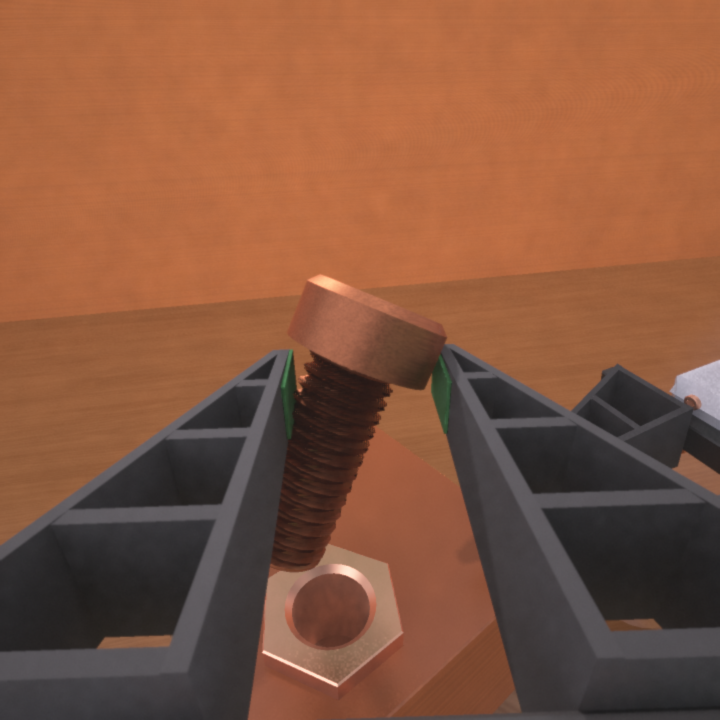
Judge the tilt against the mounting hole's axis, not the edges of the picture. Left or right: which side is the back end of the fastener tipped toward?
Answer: Right
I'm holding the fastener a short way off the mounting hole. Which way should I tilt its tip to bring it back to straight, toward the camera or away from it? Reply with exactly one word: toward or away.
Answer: away
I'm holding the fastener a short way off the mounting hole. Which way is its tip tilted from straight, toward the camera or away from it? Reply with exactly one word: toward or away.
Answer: toward
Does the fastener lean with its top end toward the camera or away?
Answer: away
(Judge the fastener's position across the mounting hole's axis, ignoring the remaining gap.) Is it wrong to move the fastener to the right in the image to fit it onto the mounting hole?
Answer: No
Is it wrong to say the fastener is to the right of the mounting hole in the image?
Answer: Yes
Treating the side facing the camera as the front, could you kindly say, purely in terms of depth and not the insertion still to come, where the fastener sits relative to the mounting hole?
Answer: In front of it
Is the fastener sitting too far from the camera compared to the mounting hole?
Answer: No
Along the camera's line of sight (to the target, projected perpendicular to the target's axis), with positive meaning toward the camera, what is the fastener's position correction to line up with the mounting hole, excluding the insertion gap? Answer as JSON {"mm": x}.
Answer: {"mm": -5.5}
